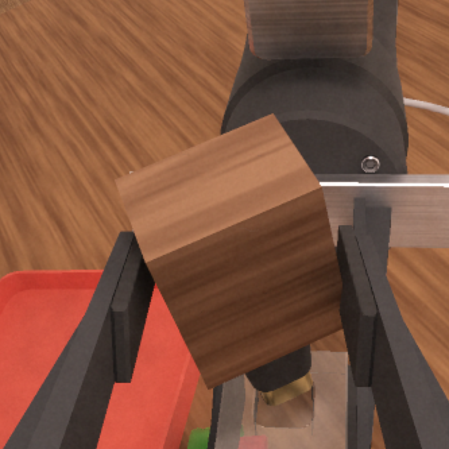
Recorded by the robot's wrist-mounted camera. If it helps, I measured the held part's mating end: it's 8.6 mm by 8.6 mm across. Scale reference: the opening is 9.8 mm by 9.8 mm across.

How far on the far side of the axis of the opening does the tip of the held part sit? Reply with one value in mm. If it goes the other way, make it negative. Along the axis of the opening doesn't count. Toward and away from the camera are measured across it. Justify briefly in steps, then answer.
Leading end at (282, 378), opening at (283, 400)
Gap along the axis ≈ 3.4 mm
Pushed straight in, it lands at (283, 390)
Its miss has a component of 10.0 px farther from the camera
Scale that way ≈ 5.11 px/mm
Offset = 10.0 / 5.11 = 2.0 mm
Answer: 2.0

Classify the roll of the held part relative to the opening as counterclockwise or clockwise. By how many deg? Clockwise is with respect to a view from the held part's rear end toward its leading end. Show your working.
Across its leading end, its midline runs from (260, 389) to (305, 368)
Matched to the opening, that would run from (258, 379) to (307, 377)
So it's rolled about 25° counterclockwise
Answer: 25 degrees counterclockwise

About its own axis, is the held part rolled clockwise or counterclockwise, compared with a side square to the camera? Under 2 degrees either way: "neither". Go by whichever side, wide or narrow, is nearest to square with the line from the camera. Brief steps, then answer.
Across its leading end, its midline runs from (260, 389) to (305, 368)
Square to the camera, that would run from (259, 387) to (305, 370)
So it's rolled about 5° counterclockwise
Answer: Counterclockwise

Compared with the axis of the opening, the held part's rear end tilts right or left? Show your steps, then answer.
Leading end at (282, 378)
30 mm back along its center line: (243, 268)
If it were straight, that would be at (274, 254)
The difference has a component of 31.2 px left
At about 7.15 px/mm, that's 31.2 / 7.15 = 4.4 mm
Its rear end leans asin(4.4 / 30) = 8° that way, so its leading end points right
Answer: Left

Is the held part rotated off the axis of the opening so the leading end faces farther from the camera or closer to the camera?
Farther

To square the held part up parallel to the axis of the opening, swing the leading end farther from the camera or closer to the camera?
Closer

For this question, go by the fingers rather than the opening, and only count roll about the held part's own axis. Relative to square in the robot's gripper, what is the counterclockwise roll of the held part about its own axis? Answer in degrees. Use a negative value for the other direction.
21

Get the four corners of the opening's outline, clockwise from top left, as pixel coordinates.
(257, 374), (314, 376), (312, 427), (252, 424)

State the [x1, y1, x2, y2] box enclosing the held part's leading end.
[251, 350, 315, 409]

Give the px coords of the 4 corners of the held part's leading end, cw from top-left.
(251, 369), (295, 350), (315, 388), (269, 409)

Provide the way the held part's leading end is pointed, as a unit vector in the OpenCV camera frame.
[0.21, 0.67, 0.71]

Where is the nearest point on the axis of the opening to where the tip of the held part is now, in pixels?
(282, 388)
